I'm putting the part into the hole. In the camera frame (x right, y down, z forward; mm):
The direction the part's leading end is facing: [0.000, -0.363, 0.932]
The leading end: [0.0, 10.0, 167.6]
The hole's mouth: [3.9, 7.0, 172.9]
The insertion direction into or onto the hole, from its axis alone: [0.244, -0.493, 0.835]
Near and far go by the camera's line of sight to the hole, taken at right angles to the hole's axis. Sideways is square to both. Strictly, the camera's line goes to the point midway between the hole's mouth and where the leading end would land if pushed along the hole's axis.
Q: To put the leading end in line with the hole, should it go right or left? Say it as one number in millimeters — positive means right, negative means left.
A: 2.2
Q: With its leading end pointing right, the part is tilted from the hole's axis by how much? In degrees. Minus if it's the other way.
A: -10
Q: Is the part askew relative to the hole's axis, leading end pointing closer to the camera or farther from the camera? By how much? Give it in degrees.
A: Farther, 14°
